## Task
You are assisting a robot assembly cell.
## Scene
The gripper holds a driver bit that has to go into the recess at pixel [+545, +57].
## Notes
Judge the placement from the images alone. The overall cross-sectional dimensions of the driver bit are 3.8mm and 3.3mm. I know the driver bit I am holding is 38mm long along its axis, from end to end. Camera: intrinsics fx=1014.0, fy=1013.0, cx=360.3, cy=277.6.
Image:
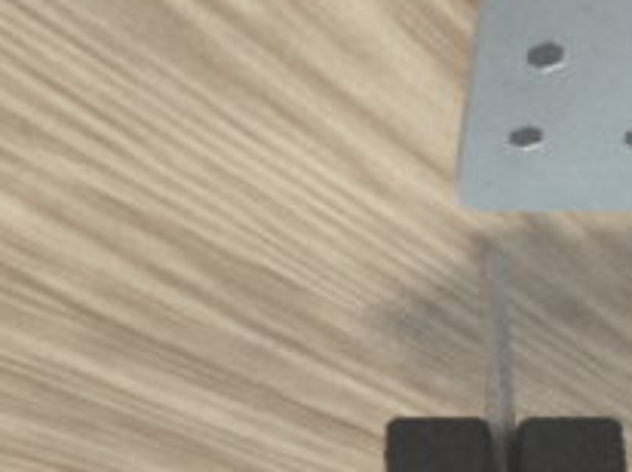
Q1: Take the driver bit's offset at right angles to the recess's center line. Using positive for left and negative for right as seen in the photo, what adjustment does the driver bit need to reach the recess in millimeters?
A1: -8.5 mm
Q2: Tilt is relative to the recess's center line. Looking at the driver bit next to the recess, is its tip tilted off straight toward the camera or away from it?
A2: Its tip is tilted off toward the camera.
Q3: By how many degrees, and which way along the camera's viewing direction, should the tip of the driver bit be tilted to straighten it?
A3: 4° away from the camera
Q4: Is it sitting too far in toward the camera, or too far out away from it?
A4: Too far out away from it
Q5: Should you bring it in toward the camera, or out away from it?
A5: In toward the camera
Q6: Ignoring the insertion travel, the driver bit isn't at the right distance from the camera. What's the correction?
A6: Bring it closer to the camera.
